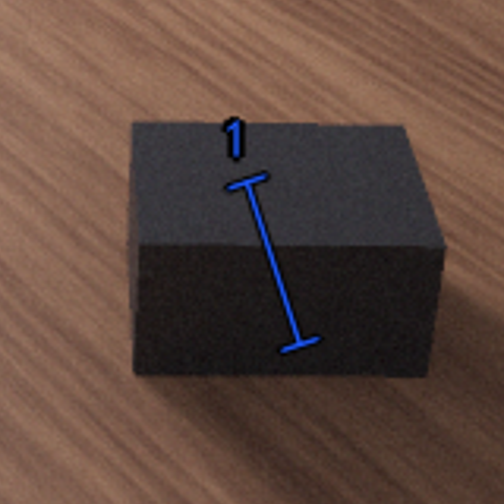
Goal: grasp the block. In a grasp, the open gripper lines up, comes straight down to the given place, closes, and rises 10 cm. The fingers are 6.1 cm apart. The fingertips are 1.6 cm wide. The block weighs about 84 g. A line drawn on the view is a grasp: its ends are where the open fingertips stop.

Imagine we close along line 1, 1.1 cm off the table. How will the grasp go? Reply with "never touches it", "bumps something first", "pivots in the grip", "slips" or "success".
success
